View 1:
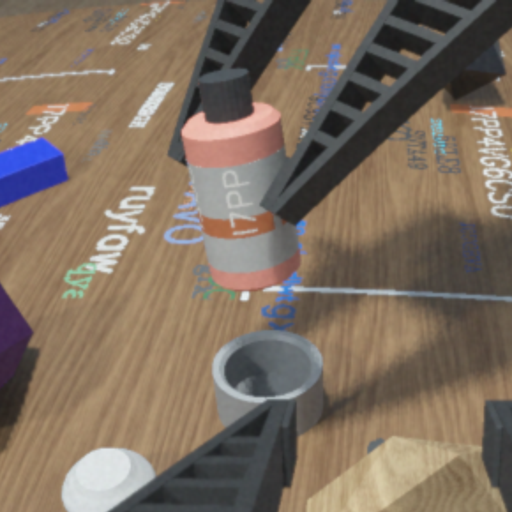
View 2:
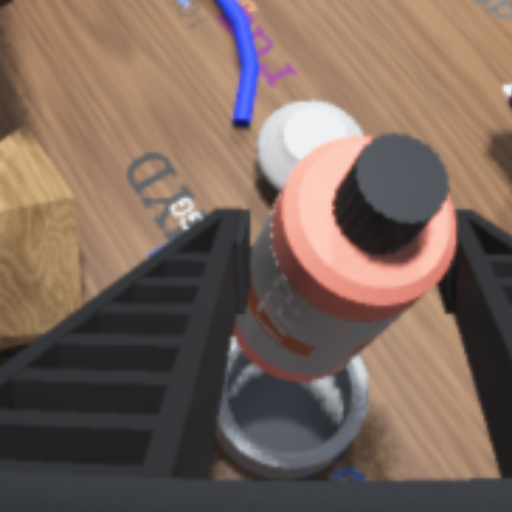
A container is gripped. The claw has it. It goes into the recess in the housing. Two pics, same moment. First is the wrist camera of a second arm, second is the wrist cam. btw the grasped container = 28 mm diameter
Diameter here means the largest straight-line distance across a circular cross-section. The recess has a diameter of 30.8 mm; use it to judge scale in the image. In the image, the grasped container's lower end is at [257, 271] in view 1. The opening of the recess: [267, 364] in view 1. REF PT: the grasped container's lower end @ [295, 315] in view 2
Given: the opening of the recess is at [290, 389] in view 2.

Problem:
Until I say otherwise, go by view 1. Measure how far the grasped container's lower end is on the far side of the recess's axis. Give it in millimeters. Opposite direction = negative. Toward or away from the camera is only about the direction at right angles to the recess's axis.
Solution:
-5.4
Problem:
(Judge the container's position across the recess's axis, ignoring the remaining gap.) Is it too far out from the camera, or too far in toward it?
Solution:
Too far in toward the camera, 5.4 mm.
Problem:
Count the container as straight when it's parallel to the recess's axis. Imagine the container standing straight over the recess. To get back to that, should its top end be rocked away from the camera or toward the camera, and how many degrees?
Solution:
Toward the camera, 6 degrees.
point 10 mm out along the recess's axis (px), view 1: [265, 342]
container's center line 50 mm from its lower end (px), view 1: [230, 117]
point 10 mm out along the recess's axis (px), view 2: [294, 378]
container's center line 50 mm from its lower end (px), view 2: [374, 213]
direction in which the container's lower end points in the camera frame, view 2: [-0.27, 0.38, 0.88]
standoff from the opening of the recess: 42.4 mm
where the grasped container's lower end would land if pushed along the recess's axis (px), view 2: [278, 370]
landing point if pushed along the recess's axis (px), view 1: [264, 374]
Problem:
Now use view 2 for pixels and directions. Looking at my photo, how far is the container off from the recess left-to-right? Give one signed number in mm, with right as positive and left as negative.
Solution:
-4.3 mm
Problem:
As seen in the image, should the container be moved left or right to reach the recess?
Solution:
Right
